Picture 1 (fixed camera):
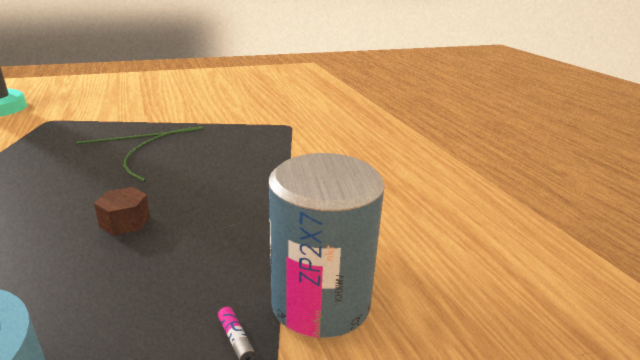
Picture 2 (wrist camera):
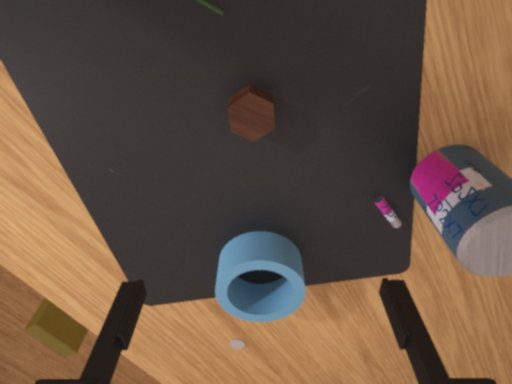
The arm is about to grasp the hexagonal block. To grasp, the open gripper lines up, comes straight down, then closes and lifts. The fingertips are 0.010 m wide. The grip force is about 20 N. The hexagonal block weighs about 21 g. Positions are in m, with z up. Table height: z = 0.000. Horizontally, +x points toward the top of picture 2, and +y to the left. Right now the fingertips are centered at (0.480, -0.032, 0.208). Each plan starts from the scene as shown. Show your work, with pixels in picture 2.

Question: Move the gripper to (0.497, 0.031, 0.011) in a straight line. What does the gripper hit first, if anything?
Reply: Path of the gripper's tip: (262, 285) to (189, 101)
Height above the table: 0.208 m to 0.011 m
After 0.192 m, a finger hits the hexagonal block at (252, 102).
Answer: The hexagonal block

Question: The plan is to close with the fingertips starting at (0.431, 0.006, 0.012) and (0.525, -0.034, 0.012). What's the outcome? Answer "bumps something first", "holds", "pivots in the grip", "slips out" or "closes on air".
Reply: Open fingertips: (221, 166) and (263, 69)
Their height above the table: 0.012 m
Way in: clear.
The fingers overlap it by 0.013 m from their tips.
Width at the pads: 0.039 m
Once gripped, the pads press on it head-on.
Weight: about 21 g
Center of mass: (251, 113), 0.006 m horizontally from the middle of where it's gripped
The pads can hold that.
Answer: holds

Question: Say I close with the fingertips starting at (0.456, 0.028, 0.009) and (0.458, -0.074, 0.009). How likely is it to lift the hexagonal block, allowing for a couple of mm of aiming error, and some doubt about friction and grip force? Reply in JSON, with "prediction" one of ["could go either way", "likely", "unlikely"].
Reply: Open fingertips: (197, 142) and (304, 141)
Their height above the table: 0.009 m
Way in: clear.
Between the pads: nothing. They close 0.002 m to the side of it.
Answer: {"prediction": "unlikely"}

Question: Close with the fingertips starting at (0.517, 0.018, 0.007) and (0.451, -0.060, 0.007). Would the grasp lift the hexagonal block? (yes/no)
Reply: Open fingertips: (203, 77) and (289, 146)
Their height above the table: 0.007 m
Way in: clear.
The fingers overlap it by 0.018 m from their tips.
Width at the pads: 0.041 m
Once gripped, the pads press on it about 5° from head-on.
Weight: about 21 g
Center of mass: (251, 113), 0.005 m horizontally from the middle of where it's gripped
The pads can hold that.
Answer: yes

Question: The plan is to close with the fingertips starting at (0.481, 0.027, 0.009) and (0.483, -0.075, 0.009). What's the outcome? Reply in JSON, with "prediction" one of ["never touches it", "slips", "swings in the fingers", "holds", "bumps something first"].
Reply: Open fingertips: (196, 117) and (307, 116)
Their height above the table: 0.009 m
Way in: clear.
The fingers overlap it by 0.016 m from their tips.
Width at the pads: 0.039 m
Once gripped, the pads press on it head-on.
Weight: about 21 g
Center of mass: (251, 113), 0.005 m horizontally from the middle of where it's gripped
The pads can hold that.
Answer: {"prediction": "holds"}
